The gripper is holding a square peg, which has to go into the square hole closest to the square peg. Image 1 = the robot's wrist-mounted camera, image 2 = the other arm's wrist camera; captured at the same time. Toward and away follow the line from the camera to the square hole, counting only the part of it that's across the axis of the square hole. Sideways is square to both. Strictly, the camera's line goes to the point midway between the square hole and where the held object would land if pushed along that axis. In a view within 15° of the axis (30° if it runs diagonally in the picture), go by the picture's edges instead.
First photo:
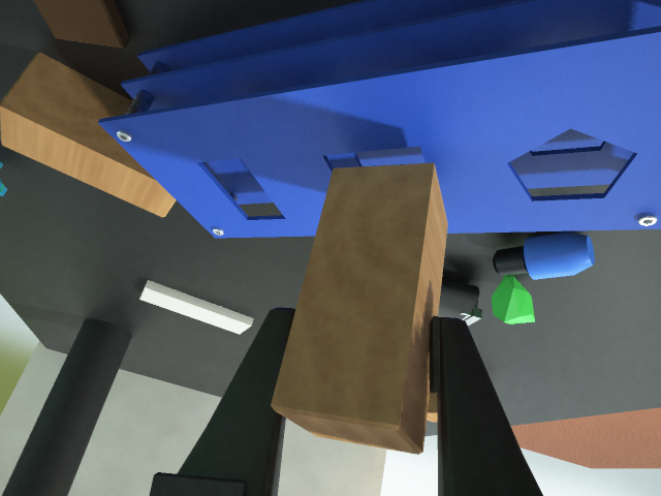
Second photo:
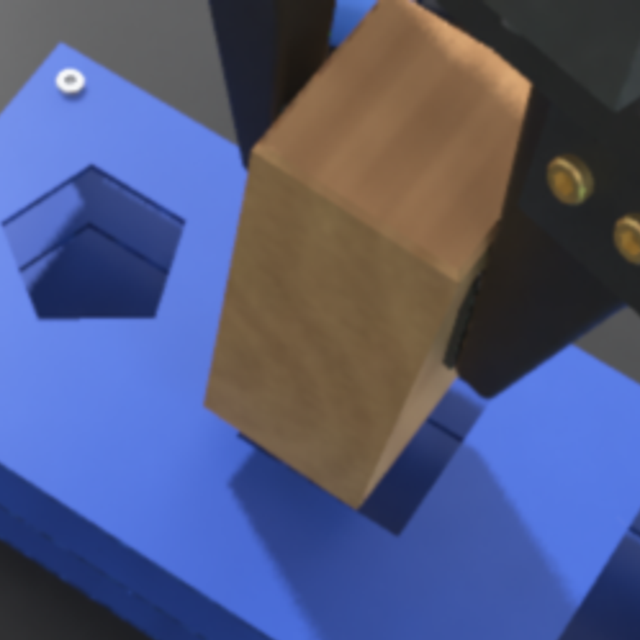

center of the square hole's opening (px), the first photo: (383, 183)
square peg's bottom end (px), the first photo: (393, 195)
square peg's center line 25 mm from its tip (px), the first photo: (377, 280)
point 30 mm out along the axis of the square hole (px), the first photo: (364, 279)
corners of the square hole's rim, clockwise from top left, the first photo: (322, 155), (420, 146), (439, 208), (353, 212)
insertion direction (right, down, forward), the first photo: [0.21, -0.86, 0.47]
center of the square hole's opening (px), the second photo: (366, 415)
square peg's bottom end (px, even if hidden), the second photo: (330, 392)
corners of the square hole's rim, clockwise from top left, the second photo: (336, 298), (495, 394), (398, 537), (236, 436)
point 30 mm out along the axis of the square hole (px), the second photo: (410, 307)
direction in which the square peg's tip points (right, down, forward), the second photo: [-0.02, 0.30, 0.95]
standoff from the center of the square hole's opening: 7.2 mm
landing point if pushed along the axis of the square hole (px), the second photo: (322, 416)
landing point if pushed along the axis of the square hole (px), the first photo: (397, 173)
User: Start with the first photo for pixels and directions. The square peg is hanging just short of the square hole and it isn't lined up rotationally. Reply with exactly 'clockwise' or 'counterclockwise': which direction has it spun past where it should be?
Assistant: clockwise
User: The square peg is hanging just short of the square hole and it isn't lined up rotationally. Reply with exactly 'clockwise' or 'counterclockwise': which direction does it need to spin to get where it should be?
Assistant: counterclockwise
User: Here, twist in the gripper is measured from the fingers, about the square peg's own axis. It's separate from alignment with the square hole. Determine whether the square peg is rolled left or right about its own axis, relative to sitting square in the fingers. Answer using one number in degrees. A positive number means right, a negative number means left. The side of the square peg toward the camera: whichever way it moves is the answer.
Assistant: -15.9
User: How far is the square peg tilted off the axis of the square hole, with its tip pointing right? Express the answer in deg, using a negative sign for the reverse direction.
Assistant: 0.1
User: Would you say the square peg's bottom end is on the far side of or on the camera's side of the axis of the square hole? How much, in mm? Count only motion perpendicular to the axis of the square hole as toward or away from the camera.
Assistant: 5.3 mm to the camera's side
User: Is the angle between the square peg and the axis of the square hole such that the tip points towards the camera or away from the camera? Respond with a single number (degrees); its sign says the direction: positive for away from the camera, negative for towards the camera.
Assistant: 0.2
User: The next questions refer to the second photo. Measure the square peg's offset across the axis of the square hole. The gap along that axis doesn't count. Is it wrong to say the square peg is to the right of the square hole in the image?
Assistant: Yes
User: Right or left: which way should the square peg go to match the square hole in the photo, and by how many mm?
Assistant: Right, 5.7 mm
